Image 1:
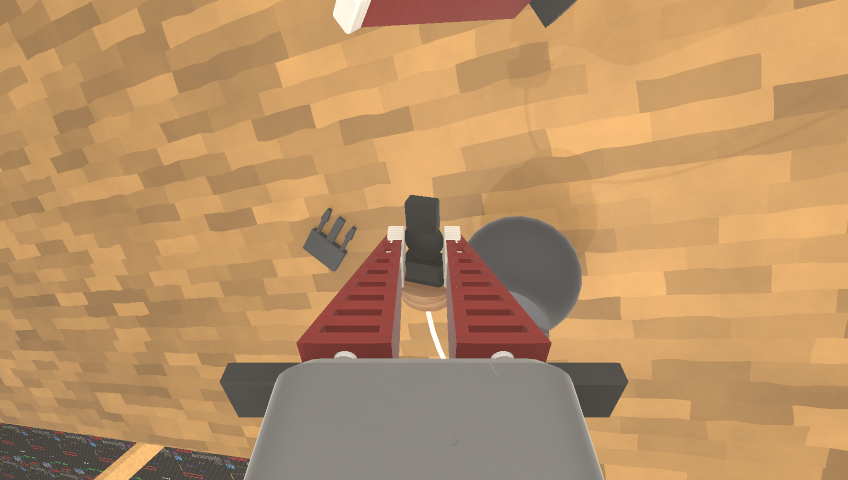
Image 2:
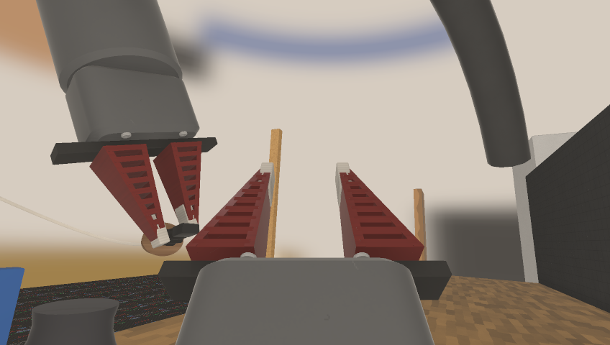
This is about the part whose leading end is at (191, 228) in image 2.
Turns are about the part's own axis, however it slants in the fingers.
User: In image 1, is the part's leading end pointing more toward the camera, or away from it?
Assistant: Toward
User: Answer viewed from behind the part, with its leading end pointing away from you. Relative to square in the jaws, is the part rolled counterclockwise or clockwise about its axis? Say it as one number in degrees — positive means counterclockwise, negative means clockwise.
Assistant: 19
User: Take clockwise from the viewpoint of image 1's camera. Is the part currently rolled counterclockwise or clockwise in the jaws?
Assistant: Clockwise
